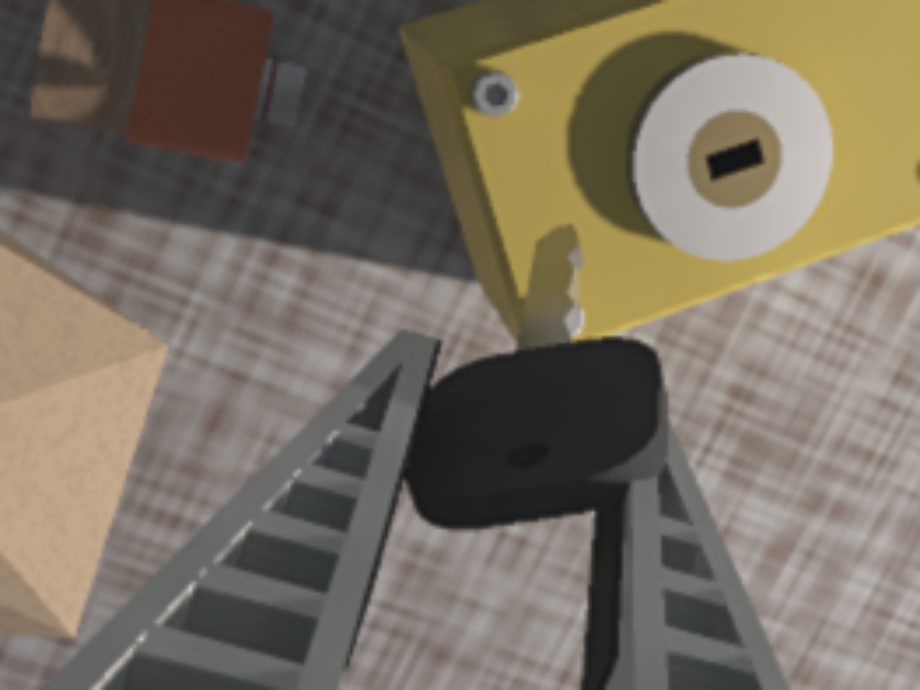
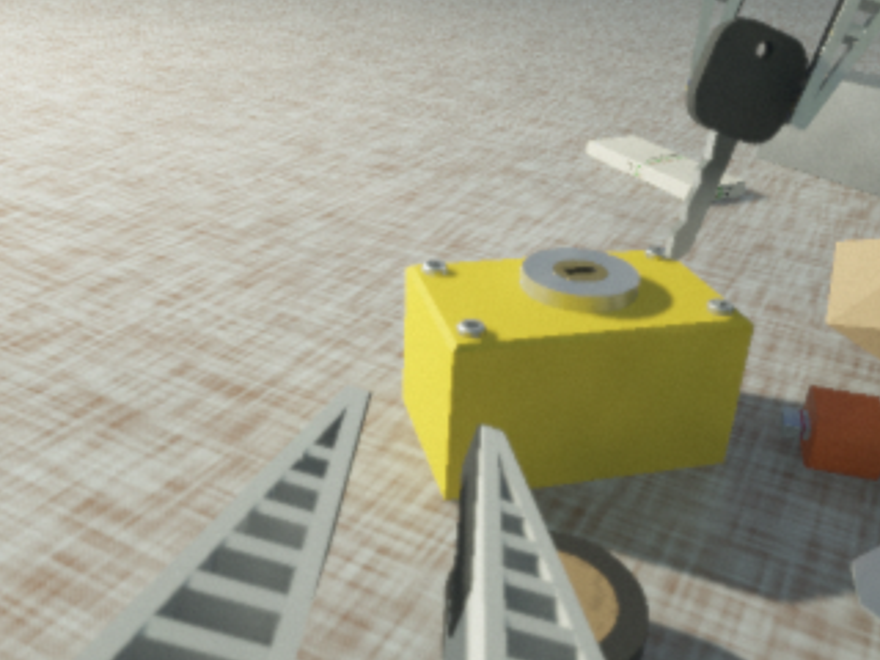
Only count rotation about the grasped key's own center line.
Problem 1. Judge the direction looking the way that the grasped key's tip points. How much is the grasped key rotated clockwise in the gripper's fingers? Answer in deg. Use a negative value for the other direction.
-31

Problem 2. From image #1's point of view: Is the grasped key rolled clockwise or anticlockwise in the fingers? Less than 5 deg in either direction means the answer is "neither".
anticlockwise
